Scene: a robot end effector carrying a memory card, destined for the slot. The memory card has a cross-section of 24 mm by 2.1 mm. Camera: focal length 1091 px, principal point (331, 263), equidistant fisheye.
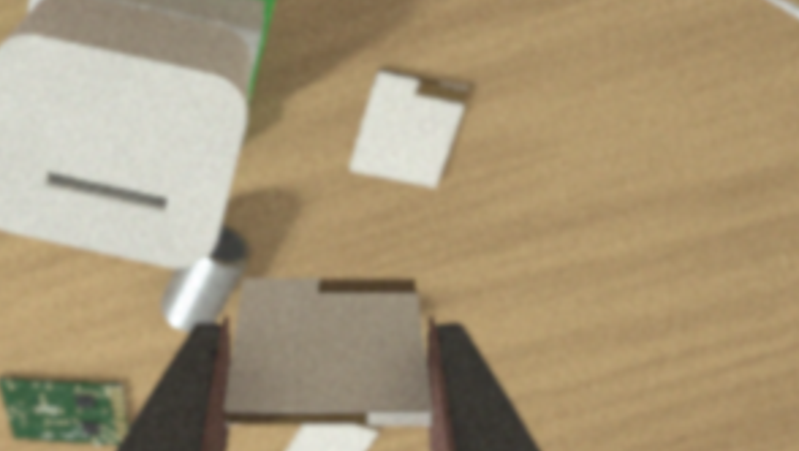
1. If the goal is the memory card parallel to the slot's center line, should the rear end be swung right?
Yes

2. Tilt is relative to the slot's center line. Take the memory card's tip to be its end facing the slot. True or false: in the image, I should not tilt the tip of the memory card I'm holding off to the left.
False

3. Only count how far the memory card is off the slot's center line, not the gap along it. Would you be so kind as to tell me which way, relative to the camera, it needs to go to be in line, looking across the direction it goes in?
Away from the camera

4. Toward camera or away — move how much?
20.7 mm away from the camera.

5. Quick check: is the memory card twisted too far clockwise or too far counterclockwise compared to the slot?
counterclockwise

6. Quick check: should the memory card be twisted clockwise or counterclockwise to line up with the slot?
clockwise
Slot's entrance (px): (107, 191)
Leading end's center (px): (329, 283)
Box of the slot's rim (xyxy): [46, 172, 168, 210]
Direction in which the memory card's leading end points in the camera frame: [0.00, -0.47, 0.88]
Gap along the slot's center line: 63.2 mm
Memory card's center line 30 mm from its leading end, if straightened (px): (338, 407)
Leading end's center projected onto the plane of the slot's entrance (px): (316, 125)
